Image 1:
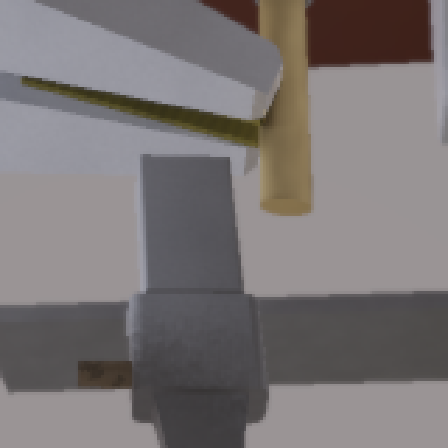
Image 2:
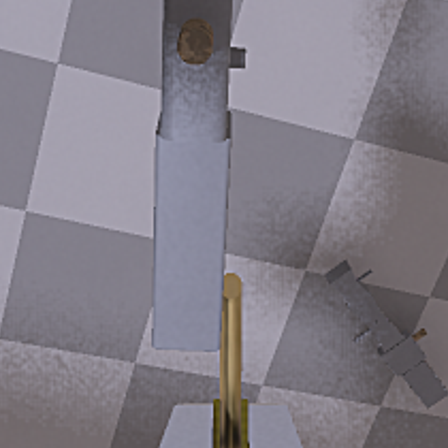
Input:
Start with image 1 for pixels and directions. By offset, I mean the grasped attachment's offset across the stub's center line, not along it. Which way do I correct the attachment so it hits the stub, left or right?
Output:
right
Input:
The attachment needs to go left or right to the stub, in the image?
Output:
Right
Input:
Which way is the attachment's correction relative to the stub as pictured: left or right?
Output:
Right
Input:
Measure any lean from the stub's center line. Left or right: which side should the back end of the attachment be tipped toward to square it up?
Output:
Left
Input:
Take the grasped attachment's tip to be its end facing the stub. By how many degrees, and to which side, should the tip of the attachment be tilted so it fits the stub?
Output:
5° to the right
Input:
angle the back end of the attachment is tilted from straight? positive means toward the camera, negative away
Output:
-3°
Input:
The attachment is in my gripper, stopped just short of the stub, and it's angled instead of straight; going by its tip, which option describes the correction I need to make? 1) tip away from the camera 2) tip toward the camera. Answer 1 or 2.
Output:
1
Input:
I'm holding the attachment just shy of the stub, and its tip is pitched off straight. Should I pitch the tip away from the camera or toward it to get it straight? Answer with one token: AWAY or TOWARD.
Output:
AWAY
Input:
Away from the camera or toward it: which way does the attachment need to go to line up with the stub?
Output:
away
